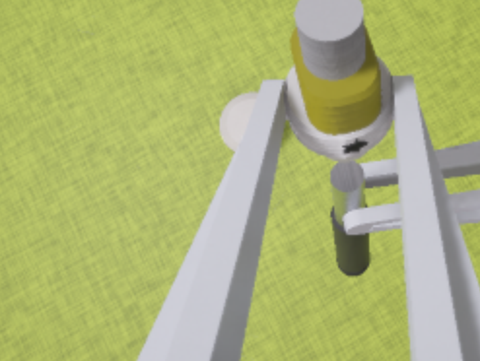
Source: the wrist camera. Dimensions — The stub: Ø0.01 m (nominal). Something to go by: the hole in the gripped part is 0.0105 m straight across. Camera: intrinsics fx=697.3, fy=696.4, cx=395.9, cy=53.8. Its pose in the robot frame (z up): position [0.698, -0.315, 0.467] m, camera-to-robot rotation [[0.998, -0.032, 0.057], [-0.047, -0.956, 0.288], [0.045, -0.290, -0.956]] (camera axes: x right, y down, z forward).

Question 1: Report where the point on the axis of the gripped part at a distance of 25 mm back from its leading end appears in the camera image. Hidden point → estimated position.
(338, 88)
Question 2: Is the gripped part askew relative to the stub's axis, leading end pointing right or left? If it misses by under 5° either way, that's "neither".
neither
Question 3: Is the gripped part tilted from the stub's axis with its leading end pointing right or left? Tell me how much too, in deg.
Right, 1°
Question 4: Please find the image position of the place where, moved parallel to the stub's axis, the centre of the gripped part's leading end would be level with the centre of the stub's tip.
(347, 170)
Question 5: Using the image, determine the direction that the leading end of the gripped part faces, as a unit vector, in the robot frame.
[0.02, -0.27, -0.96]
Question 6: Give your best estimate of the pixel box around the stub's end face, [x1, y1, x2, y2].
[329, 159, 364, 192]
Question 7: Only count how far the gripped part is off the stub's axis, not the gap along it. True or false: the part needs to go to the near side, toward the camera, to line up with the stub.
True
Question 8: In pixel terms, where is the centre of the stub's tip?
(347, 175)
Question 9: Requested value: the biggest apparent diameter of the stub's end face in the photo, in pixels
35 px
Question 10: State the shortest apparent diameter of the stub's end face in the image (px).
32 px
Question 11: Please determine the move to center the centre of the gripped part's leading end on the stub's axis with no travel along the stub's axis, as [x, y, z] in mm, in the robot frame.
[-0.1, -1.6, 0.4]
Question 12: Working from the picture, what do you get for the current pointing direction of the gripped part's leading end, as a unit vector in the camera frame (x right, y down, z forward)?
[-0.01, 0.54, 0.84]
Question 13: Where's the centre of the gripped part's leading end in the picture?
(344, 135)
